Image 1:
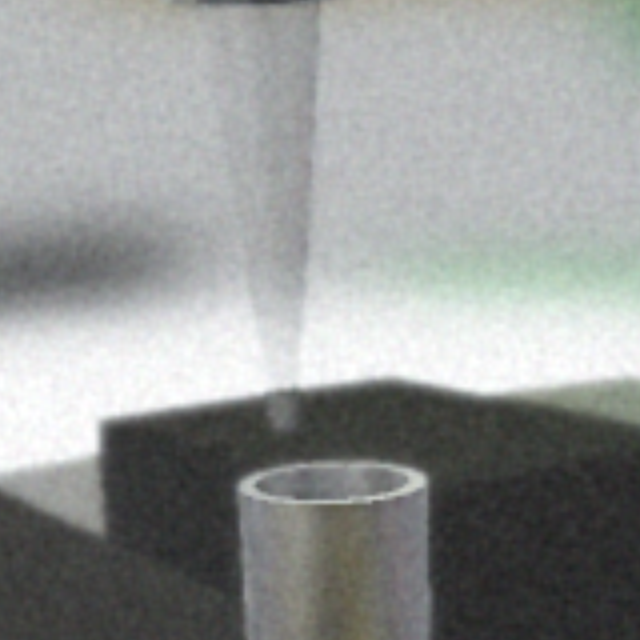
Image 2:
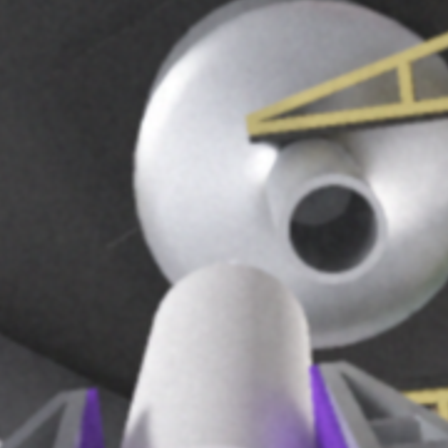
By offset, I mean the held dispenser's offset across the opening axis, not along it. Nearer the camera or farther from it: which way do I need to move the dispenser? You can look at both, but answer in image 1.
Nearer the camera.

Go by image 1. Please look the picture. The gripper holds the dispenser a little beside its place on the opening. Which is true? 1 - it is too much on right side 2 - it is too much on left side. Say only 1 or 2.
2

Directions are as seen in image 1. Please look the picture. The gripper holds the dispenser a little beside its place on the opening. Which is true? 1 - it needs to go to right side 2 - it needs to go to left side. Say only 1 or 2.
1

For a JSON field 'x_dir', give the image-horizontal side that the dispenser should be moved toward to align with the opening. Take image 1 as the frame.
right

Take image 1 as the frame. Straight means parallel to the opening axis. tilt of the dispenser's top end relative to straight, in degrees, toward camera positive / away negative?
-2.3°
